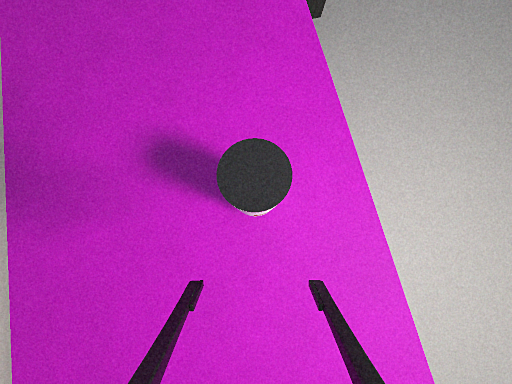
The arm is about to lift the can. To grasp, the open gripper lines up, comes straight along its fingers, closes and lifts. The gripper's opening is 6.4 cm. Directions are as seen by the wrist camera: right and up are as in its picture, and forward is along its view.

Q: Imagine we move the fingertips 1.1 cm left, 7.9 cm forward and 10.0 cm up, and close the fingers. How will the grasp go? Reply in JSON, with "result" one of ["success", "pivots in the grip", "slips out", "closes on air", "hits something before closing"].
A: {"result": "hits something before closing"}
